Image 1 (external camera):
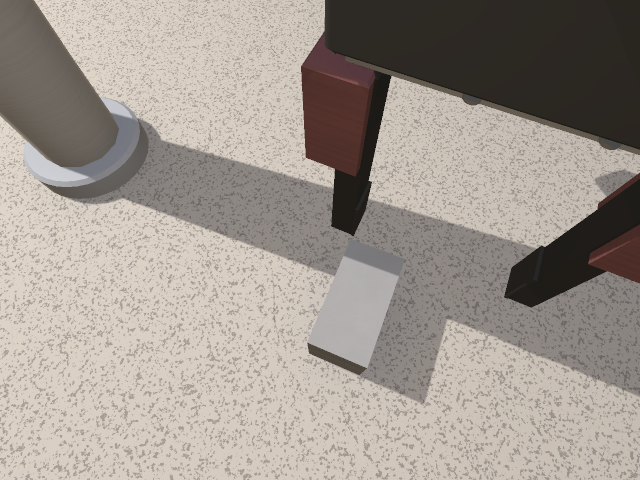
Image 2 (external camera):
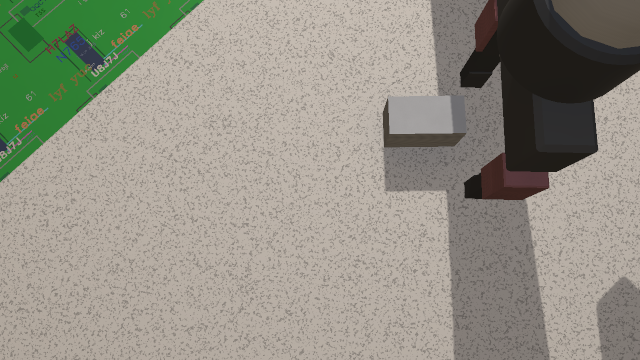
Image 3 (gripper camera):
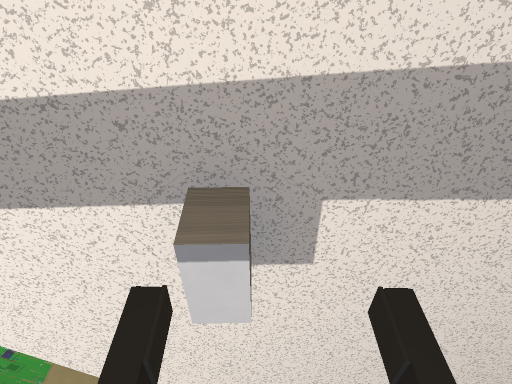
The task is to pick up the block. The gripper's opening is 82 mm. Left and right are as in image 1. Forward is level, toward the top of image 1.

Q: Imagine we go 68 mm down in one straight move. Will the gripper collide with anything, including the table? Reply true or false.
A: true
